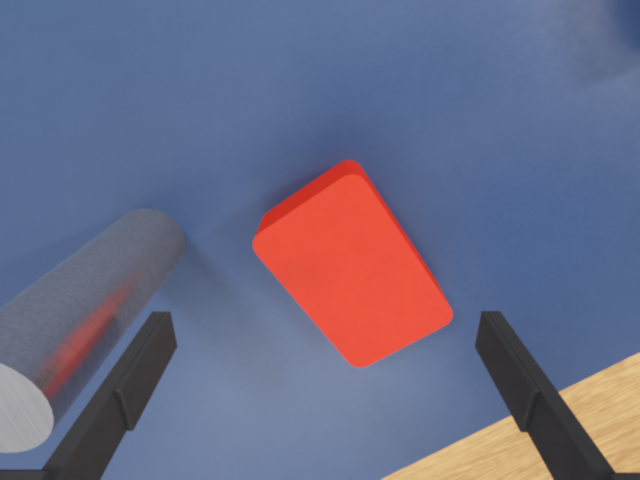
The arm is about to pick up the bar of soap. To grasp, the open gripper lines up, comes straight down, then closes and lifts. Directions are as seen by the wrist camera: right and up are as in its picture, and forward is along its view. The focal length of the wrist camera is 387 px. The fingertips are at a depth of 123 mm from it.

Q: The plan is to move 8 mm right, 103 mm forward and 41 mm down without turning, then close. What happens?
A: The fingers miss it, and close on air.
